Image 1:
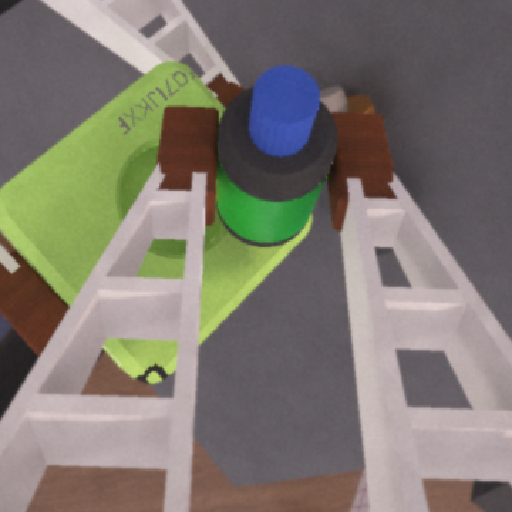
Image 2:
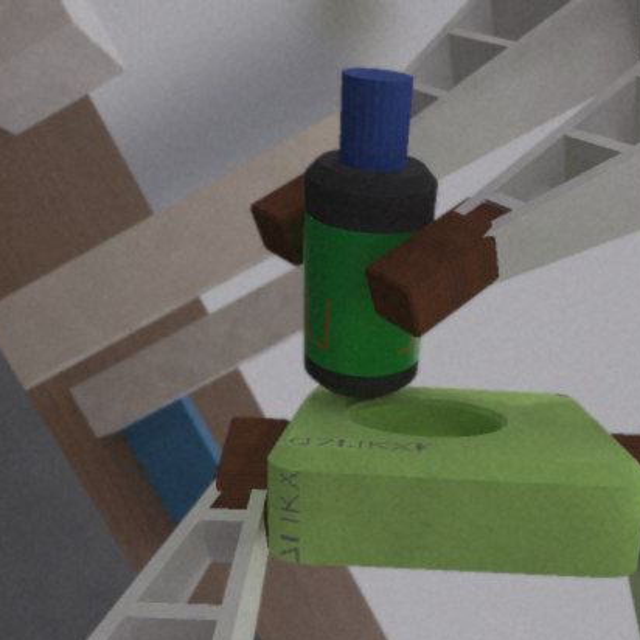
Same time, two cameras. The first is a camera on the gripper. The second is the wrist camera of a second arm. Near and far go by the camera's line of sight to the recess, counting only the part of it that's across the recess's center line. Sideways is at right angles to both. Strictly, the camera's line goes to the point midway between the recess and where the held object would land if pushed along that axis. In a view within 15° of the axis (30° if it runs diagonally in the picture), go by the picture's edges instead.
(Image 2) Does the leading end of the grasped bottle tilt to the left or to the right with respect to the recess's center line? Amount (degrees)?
2° left

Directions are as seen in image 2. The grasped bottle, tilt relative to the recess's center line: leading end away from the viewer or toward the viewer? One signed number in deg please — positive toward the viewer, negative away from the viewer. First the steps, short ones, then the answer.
If it were straight, the grasped bottle would be seen about 79° from end-on
It's seen about 60° from end-on
Its tail end leans 79 - 60 = 19° toward the viewer, so its leading end points away from the viewer
Answer: -19

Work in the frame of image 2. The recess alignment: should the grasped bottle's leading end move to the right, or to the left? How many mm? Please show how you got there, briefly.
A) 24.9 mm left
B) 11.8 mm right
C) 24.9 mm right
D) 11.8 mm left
Leading end at (360, 374), recess at (426, 415)
Gap along the axis ≈ 3.7 mm
Pushed straight in, it lands at (359, 394)
Its miss has a component of 67.4 px to the left
Scale that way ≈ 5.72 px/mm
Offset = 67.4 / 5.72 = 11.8 mm
Answer: B

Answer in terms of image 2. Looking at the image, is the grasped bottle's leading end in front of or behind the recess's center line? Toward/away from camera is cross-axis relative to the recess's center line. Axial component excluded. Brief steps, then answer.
Image 2: leading end at (360, 374), recess at (426, 415)
Image 1: leading end at (263, 204), recess at (178, 195)
Let g be the gap along the axis, d the offset away from image 2's camera, and s the offset to the right in image 2
s ≈ -11.8 mm
In image 2 it looks 6.7 mm out along the axis: 0.97 g + 0.23 d + 0.01 s = 6.7
In image 1 it looks 12.0 mm across the axis (down is positive): 0.99 d + 0.14 s = 12.0
Solving: g = 3.8 mm, d = 13.8 mm
Answer: behind
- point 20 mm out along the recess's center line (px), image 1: (201, 179)
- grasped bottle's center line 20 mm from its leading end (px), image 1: (270, 168)
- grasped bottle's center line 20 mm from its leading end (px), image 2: (366, 269)
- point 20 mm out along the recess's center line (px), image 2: (434, 292)
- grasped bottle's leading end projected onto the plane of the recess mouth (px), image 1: (257, 206)
